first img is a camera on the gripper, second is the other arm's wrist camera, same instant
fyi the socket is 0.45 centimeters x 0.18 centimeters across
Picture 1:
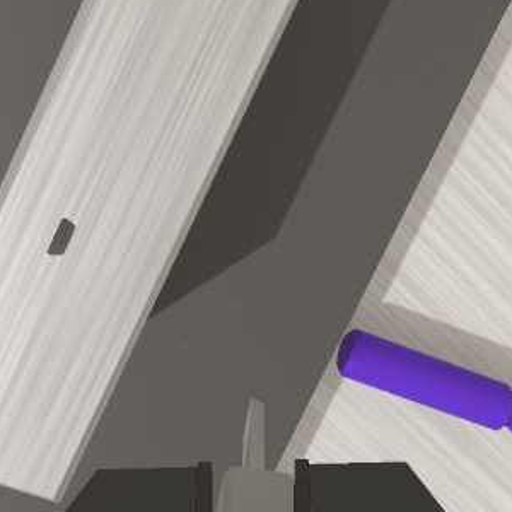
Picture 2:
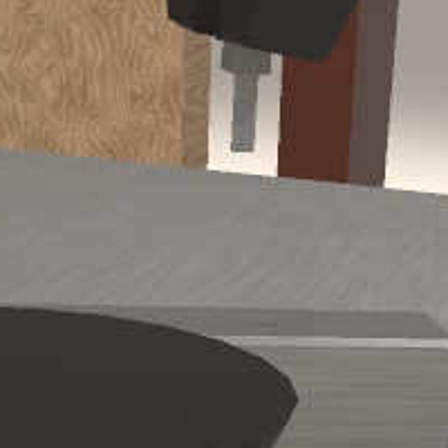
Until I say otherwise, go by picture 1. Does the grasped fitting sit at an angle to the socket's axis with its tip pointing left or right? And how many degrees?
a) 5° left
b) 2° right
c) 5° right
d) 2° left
c

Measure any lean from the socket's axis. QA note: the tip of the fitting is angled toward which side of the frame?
Right

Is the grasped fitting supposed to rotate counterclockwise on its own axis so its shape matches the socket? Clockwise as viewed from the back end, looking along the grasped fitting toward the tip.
no

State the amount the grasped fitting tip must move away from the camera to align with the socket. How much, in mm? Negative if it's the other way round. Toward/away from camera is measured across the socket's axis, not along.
-6.1

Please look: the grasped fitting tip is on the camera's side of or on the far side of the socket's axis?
far side

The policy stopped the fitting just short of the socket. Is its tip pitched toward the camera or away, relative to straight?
Its tip is pitched away from the camera.

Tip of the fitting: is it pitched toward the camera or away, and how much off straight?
Away, 2°
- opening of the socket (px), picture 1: [62, 238]
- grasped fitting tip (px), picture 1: [253, 418]
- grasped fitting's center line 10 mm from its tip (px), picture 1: [253, 490]
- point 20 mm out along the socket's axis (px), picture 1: [38, 334]
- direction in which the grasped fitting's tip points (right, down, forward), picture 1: [-0.07, -0.16, 0.98]
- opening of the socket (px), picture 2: [264, 325]
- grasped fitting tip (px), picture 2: [241, 151]
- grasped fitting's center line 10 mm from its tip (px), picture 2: [244, 87]
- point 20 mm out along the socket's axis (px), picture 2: [270, 195]
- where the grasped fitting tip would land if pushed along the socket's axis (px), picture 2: [235, 296]
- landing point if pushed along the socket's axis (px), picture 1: [237, 290]
